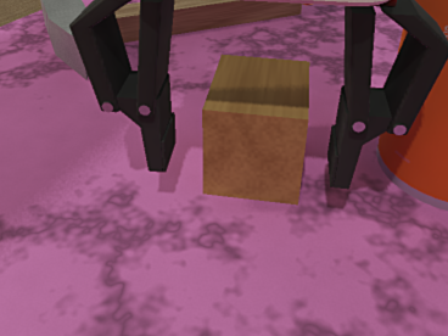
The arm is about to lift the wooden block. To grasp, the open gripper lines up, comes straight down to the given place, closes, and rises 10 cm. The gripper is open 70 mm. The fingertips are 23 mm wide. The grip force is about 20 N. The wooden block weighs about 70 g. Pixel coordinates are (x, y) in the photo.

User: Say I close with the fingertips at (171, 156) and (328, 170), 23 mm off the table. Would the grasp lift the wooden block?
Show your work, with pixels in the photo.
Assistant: Way in: clear.
The fingers overlap it by 25 mm from their tips.
Width at the pads: 44 mm
Once gripped, the pads press on it head-on.
Weight: about 70 g
Center of mass: (257, 125), 25 mm horizontally from the middle of where it's gripped
The pads can hold that.
Answer: Yes
